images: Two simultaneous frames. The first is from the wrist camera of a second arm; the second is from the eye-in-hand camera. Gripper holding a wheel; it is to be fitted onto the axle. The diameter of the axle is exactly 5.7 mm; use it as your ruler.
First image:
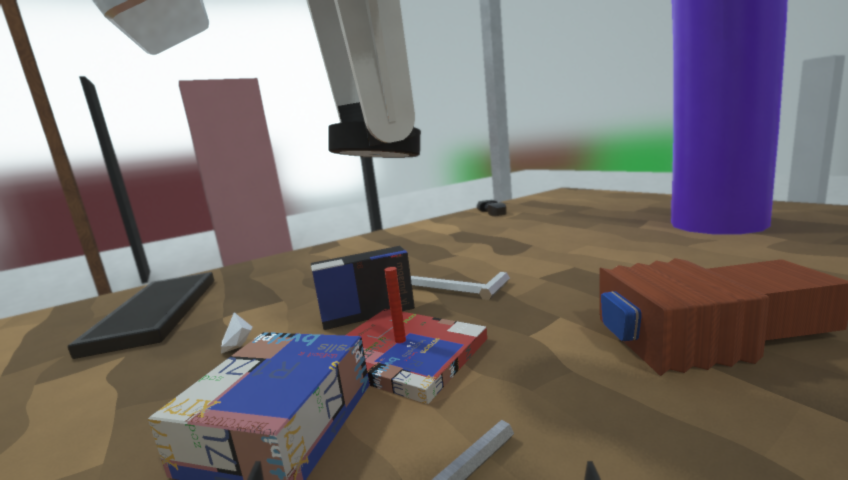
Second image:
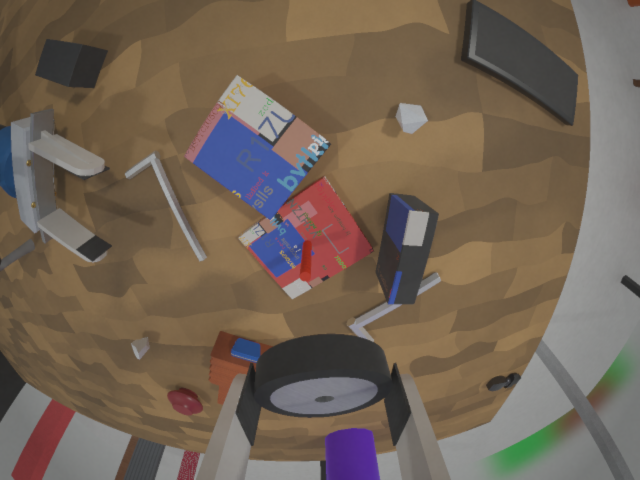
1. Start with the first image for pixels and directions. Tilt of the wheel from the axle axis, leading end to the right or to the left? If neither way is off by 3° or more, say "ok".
Left

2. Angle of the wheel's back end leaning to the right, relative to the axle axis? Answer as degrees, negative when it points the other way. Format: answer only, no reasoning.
9

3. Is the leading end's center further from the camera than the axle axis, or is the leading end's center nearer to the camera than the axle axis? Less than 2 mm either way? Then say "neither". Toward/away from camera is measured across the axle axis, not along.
Further

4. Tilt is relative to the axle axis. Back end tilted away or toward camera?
away

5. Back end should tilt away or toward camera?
toward

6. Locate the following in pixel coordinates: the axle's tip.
[390, 268]

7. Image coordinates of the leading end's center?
[374, 154]

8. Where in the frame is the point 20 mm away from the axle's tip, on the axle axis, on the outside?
[384, 229]

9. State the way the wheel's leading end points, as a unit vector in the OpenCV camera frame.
[-0.03, 0.99, 0.13]

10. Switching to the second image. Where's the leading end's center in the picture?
[321, 367]

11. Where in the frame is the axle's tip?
[305, 276]

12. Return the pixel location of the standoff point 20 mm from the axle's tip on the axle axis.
[303, 301]

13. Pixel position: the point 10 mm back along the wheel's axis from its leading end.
[324, 394]

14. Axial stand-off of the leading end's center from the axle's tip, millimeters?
55 mm

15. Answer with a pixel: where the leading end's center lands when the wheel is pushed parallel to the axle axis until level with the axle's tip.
[318, 280]

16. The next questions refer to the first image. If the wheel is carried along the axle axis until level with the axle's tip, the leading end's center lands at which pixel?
[390, 264]
